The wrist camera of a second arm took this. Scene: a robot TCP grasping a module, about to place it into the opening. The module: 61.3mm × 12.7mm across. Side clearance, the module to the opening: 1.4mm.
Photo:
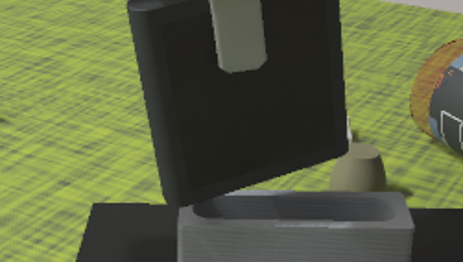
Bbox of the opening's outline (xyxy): [192, 195, 396, 221]
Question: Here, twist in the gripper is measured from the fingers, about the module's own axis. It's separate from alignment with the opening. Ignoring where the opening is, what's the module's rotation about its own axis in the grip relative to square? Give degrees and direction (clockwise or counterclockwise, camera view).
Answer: 17° counterclockwise
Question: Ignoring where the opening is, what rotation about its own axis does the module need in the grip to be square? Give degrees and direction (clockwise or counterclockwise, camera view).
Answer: 17° clockwise
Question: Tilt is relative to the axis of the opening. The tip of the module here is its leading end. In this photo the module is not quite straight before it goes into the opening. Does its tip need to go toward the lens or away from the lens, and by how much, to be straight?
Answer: Toward the lens, 4°
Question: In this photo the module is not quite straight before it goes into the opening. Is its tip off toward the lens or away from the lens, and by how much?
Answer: Away from the lens, 4°
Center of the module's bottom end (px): (257, 172)
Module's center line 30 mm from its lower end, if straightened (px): (260, 82)
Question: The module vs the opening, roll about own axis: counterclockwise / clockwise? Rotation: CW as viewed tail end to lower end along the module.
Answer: Counterclockwise
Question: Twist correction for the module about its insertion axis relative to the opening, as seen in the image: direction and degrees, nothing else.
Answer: clockwise 22°
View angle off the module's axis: 59°
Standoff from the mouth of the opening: 11 mm
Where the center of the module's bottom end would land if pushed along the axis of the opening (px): (256, 204)
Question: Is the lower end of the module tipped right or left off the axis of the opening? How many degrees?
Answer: Right, 8°
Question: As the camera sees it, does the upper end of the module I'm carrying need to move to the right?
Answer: Yes
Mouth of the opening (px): (294, 207)
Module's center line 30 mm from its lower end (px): (246, 85)
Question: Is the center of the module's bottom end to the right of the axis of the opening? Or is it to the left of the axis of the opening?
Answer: Left
